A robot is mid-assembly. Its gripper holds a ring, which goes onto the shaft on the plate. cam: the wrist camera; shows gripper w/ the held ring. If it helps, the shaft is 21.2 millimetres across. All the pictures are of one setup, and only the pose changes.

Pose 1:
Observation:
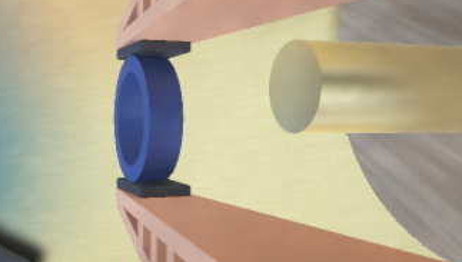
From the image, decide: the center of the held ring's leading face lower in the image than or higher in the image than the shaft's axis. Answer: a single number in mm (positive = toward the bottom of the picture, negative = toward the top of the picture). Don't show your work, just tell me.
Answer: +7.7
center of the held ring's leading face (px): (161, 118)
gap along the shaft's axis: 25.7 mm

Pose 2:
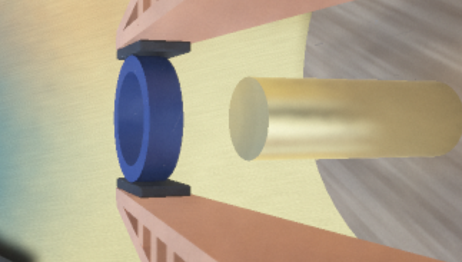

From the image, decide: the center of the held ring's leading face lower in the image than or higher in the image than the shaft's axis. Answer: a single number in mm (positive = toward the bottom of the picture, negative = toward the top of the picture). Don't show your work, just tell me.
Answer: 0.0
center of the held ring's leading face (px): (161, 118)
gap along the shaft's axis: 23.0 mm

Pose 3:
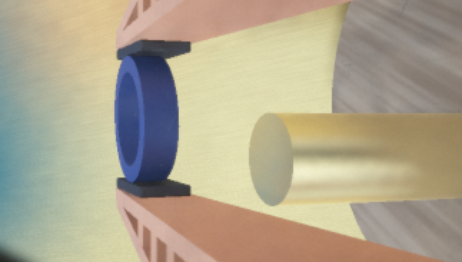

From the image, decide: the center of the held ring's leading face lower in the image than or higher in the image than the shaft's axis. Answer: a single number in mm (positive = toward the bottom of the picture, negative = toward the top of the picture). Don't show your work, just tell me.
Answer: -9.8
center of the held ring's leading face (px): (159, 118)
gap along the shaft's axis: 22.2 mm

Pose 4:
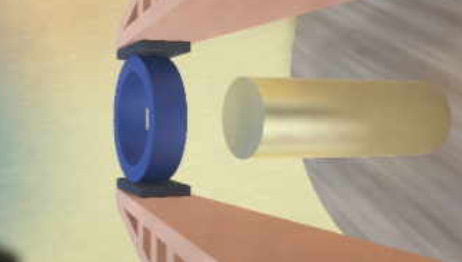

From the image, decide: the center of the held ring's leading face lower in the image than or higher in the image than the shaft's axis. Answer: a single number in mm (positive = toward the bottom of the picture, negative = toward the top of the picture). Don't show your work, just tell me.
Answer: +0.2
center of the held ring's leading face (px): (162, 118)
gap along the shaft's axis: 21.8 mm

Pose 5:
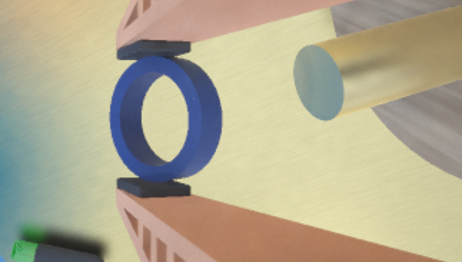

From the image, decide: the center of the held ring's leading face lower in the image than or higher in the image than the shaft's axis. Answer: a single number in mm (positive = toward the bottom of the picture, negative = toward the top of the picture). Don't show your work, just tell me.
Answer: -1.5
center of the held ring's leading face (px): (173, 118)
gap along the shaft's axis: 43.1 mm

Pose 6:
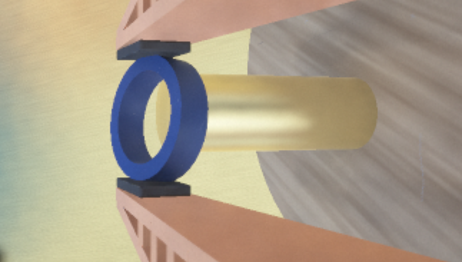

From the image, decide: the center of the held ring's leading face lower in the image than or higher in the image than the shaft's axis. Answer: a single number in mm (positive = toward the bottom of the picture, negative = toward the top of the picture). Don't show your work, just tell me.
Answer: +2.0
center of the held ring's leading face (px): (169, 120)
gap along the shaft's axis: 4.3 mm

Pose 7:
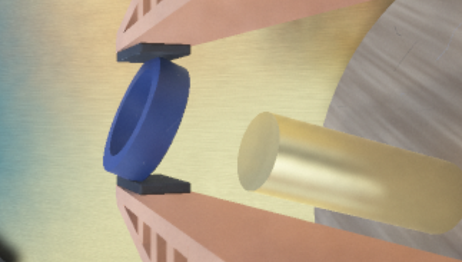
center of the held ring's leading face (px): (159, 124)
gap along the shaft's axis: 28.5 mm

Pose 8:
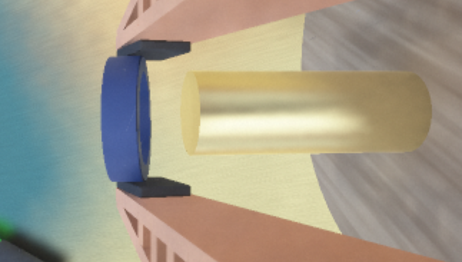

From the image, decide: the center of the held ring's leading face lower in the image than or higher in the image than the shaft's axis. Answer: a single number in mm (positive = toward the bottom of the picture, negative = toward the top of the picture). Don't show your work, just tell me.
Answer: +1.3
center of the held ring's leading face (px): (145, 118)
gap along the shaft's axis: 12.0 mm
